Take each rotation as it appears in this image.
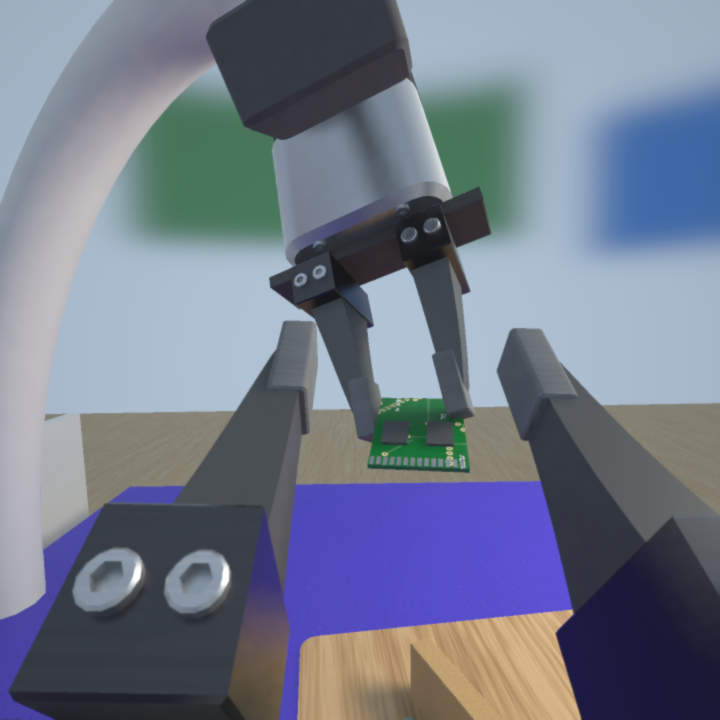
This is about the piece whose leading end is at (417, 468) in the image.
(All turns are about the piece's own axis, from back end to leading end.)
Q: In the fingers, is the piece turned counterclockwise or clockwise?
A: clockwise

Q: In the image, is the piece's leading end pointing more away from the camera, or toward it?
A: toward
